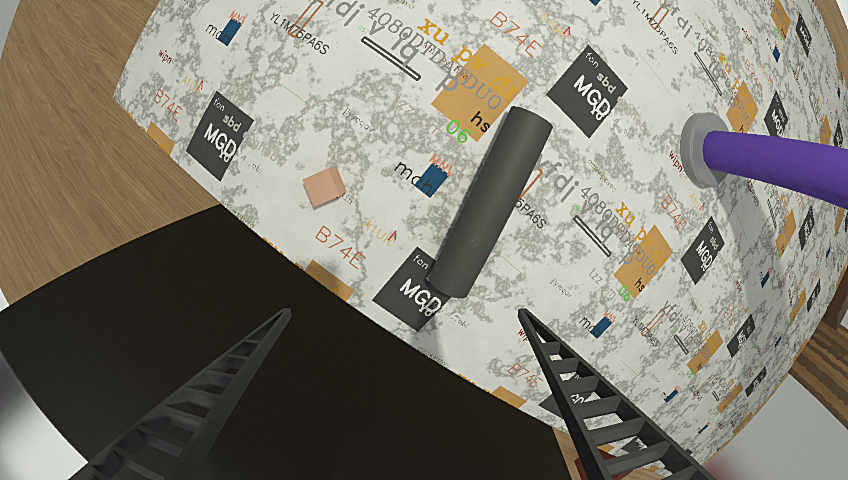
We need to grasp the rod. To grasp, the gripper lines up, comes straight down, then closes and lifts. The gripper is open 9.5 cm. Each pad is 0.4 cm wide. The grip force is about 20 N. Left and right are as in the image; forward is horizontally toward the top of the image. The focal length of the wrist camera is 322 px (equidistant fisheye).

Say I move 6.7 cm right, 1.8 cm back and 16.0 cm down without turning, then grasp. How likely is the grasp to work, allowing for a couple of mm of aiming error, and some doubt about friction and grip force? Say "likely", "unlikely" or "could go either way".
could go either way

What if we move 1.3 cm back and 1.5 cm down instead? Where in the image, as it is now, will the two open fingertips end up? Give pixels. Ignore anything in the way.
[306, 320] and [506, 320]

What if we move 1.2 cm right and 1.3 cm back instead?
[321, 340] and [539, 337]
